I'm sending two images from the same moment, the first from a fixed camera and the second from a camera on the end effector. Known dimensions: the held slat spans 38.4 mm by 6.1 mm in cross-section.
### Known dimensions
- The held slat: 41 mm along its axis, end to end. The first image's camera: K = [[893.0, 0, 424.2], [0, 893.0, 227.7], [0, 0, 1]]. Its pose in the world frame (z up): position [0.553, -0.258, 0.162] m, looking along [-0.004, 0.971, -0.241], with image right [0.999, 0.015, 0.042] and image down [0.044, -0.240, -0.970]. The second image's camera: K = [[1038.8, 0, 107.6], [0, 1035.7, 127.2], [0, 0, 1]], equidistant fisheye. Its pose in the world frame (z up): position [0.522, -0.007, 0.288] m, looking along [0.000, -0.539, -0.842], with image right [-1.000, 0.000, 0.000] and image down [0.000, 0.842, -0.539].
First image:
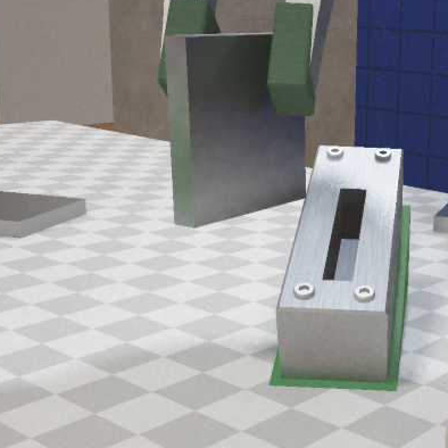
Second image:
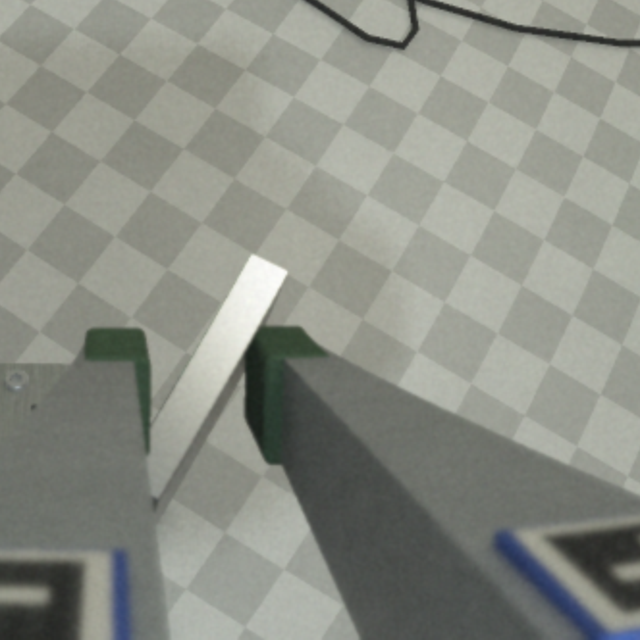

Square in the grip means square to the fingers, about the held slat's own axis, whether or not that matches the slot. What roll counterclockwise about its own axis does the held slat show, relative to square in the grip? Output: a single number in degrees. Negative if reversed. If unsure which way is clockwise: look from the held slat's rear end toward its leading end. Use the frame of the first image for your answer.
-30

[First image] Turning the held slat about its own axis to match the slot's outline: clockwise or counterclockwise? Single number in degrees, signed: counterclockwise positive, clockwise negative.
30

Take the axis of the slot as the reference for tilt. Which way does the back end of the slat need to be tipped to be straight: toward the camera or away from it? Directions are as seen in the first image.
The back end needs to be tipped toward the camera.

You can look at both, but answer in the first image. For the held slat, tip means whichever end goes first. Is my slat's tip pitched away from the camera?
No.

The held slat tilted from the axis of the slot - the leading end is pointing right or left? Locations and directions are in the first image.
left
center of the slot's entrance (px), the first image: (346, 231)
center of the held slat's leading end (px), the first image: (244, 210)
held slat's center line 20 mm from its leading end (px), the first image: (241, 126)
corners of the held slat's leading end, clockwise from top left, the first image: (174, 224), (287, 195), (306, 198), (194, 228)
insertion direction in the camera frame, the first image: [-0.03, 0.82, 0.57]
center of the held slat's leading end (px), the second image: (181, 448)
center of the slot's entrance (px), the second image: (45, 491)
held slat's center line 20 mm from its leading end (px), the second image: (192, 415)
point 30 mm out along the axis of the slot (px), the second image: (37, 385)
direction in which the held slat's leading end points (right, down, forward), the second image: [-0.03, 0.54, 0.84]
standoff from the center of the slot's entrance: 7.4 mm
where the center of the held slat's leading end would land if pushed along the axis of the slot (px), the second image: (178, 472)
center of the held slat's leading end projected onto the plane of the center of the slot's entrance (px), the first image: (247, 236)
